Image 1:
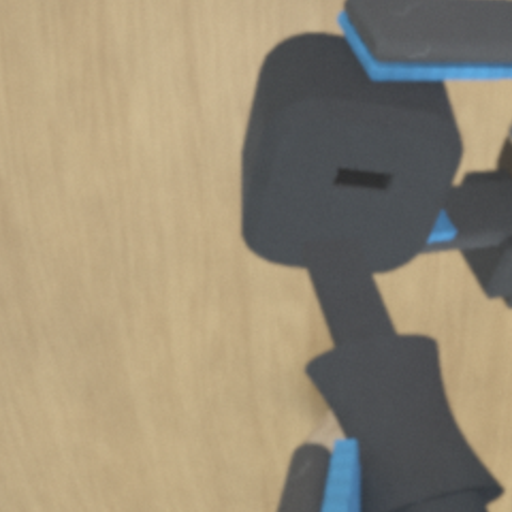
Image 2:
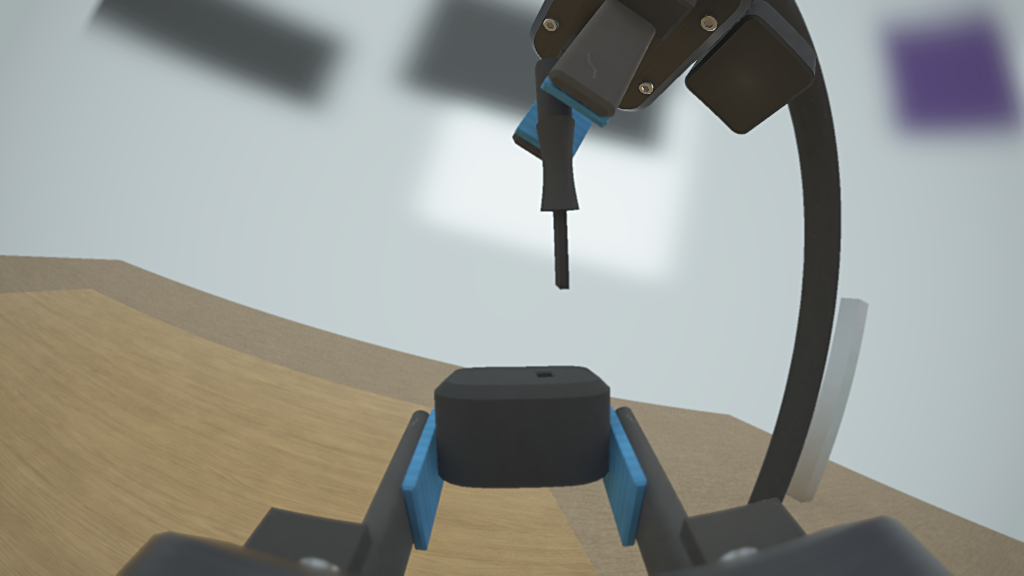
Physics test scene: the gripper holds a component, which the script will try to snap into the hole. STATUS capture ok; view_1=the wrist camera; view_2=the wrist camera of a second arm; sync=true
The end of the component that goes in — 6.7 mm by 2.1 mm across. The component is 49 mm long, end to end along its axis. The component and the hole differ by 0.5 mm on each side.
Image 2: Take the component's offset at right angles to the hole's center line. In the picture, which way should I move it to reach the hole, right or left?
left
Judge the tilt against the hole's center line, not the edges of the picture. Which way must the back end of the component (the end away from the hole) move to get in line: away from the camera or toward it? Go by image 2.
Away from the camera
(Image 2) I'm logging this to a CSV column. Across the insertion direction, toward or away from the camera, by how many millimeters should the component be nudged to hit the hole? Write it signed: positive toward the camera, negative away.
7.7
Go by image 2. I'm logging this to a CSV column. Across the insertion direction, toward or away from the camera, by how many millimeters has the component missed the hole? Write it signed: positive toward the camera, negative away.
-7.7
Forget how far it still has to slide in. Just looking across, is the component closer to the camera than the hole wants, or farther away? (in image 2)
farther away
